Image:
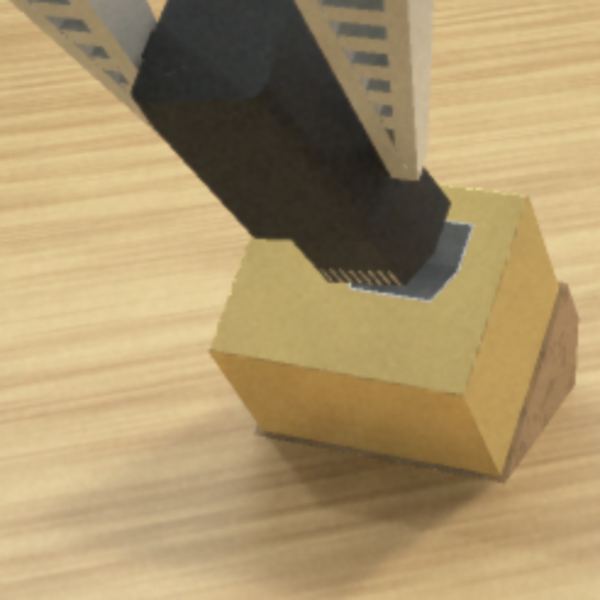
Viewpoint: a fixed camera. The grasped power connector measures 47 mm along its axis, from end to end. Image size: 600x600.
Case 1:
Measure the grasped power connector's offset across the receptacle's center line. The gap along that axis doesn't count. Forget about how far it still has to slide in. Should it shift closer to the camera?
No
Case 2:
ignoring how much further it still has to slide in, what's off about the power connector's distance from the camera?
it's too close
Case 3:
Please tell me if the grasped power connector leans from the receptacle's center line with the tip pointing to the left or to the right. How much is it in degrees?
Right, 10°
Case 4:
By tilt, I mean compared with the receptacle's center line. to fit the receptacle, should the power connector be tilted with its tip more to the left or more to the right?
left
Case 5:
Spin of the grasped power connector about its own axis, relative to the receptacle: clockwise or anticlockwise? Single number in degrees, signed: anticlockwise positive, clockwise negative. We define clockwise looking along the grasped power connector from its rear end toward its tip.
0
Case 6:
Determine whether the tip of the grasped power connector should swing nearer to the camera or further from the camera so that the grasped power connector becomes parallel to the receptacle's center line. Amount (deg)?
Further, 9°
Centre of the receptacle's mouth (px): [403, 255]
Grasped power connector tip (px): [381, 243]
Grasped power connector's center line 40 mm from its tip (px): [243, 76]
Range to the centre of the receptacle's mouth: 33.1 cm
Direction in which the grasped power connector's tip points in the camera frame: [0.49, 0.42, 0.76]
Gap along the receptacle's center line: 30.2 mm
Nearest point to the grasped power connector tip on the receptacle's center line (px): [356, 152]
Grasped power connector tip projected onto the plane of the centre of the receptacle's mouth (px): [427, 341]
